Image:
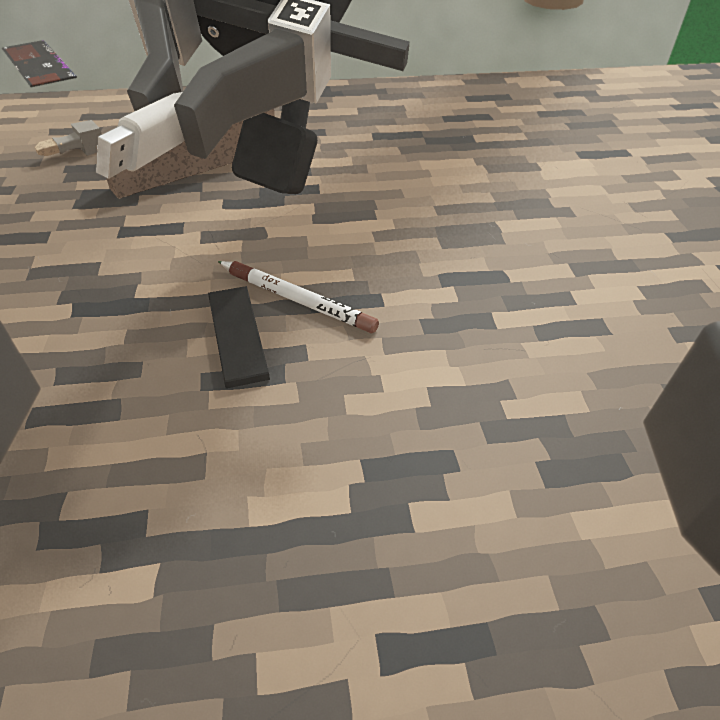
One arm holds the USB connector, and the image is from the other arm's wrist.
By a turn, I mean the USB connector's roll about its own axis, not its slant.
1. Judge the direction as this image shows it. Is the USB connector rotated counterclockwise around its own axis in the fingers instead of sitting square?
No
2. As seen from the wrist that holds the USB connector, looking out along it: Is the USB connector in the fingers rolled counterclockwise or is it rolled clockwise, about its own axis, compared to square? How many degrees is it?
Counterclockwise, 11°
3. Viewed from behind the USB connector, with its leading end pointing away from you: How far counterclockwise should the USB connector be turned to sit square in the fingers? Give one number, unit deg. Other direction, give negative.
-11
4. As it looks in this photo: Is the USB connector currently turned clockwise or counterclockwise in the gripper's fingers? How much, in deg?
Clockwise, 11°
